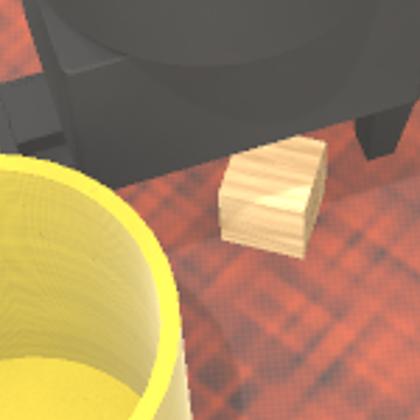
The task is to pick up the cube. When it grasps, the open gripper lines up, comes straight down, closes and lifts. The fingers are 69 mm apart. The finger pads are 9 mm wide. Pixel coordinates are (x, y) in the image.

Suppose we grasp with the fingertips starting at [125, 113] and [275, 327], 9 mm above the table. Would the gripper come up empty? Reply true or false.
true
